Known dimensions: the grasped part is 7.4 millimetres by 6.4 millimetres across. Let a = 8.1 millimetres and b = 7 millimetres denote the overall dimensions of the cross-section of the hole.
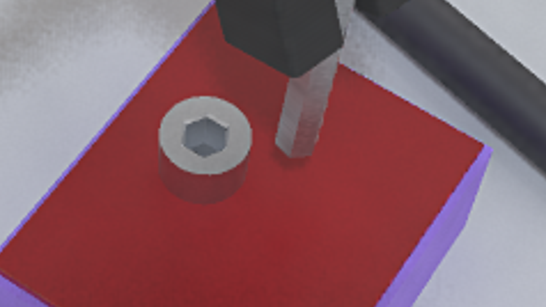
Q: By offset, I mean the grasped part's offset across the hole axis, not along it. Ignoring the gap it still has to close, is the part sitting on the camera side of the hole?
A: Yes

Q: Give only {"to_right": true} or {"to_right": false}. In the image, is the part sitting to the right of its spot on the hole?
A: {"to_right": true}

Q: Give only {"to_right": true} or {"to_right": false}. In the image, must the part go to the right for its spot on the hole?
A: {"to_right": false}

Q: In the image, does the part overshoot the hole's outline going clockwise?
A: Yes.

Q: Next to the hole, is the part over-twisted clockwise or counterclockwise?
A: clockwise

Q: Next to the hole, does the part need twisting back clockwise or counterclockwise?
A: counterclockwise

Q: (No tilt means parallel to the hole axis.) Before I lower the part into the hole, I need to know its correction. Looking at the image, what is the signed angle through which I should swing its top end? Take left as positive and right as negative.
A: 1.9°

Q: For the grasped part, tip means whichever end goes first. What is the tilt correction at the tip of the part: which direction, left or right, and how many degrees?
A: Right, 1.9°

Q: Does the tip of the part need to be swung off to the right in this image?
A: Yes.
